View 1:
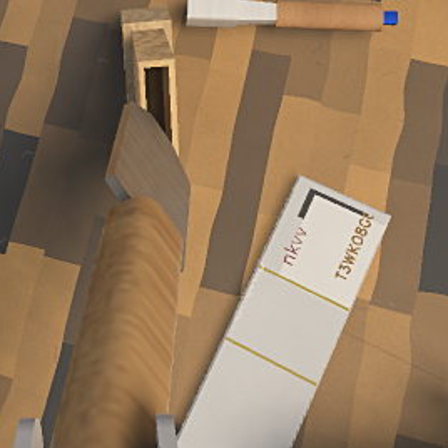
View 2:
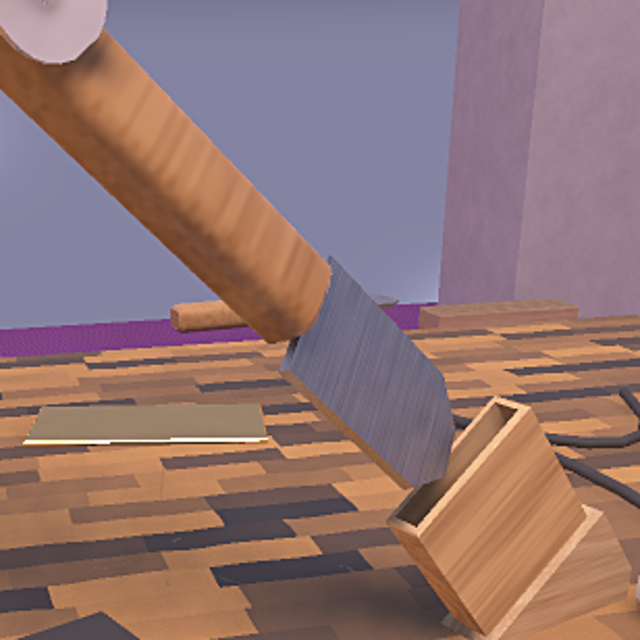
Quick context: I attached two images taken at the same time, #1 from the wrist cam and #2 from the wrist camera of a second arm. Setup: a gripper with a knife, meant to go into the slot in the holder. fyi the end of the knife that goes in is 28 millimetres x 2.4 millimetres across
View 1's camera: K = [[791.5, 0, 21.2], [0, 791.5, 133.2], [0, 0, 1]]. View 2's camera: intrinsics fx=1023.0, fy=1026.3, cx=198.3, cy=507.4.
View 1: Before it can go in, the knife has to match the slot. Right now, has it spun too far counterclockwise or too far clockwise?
counterclockwise

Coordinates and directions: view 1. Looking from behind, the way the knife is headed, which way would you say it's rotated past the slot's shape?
Counterclockwise.

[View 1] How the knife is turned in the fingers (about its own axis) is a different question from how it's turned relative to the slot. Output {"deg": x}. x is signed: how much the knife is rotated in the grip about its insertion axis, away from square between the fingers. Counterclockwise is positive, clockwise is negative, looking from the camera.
{"deg": 29}

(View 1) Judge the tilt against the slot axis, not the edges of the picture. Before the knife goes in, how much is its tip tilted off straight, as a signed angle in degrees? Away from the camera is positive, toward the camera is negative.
-6°

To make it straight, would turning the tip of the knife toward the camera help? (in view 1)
No

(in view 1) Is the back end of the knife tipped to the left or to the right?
left

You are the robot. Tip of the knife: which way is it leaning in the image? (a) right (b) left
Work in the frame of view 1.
a
